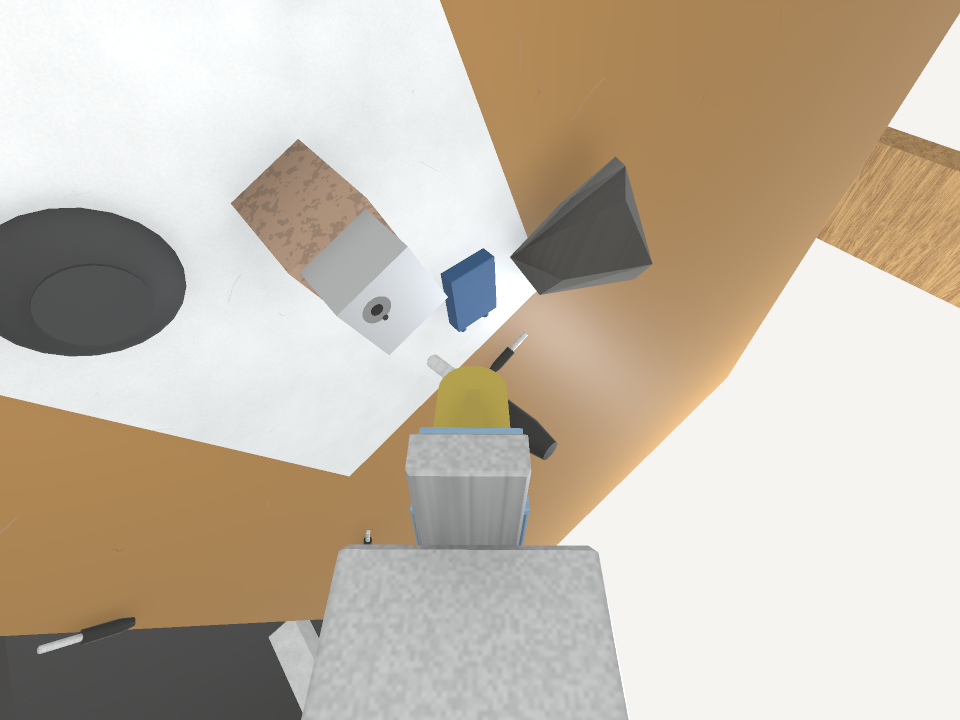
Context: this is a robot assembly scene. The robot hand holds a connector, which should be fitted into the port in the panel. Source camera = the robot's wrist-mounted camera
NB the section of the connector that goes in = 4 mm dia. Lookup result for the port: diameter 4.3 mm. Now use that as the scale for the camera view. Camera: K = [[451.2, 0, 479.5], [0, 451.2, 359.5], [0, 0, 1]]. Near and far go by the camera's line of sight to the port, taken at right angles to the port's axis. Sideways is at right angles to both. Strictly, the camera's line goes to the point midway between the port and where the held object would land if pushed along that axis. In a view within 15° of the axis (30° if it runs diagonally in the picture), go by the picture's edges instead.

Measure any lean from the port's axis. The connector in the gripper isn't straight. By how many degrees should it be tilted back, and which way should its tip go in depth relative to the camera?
2°, tip toward the camera
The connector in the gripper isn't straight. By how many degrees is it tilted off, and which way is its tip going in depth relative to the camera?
2°, tip away from the camera
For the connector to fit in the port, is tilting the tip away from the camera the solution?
No
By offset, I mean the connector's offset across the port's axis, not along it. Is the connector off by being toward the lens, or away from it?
Away from the lens, 0.9 mm.
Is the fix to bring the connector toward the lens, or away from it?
Toward the lens, 0.9 mm.
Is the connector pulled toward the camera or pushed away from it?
pushed
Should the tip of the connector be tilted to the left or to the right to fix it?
The tip should be tilted to the right.
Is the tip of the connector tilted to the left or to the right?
The tip is tilted to the left.
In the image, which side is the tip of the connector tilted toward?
Left
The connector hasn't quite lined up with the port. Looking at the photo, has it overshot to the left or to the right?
It has overshot to the right.
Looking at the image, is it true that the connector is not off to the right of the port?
No
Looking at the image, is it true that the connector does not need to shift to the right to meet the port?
Yes
